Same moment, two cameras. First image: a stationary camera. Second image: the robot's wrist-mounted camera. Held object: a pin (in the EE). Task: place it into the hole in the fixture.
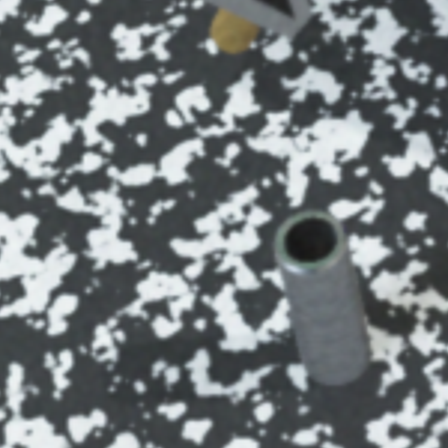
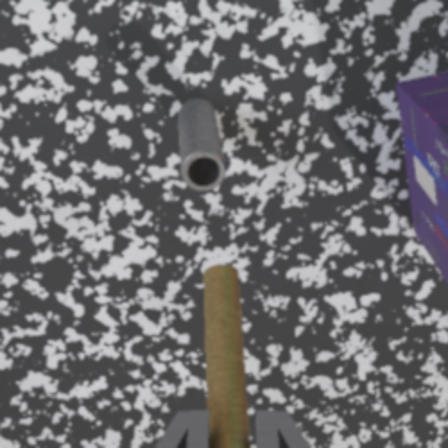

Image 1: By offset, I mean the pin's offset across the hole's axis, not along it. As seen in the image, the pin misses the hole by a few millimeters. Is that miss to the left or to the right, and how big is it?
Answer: To the left, 3 mm

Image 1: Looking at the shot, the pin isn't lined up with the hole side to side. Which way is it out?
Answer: Left

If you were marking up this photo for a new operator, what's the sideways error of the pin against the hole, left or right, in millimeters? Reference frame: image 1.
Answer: Left, 3 mm

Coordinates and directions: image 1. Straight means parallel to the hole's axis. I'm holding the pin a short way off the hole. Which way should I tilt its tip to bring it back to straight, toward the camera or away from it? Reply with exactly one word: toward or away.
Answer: toward

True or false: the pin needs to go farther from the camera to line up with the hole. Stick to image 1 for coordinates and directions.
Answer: False

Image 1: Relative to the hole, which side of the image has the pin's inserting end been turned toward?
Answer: Left

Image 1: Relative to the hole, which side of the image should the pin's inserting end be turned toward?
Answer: Right
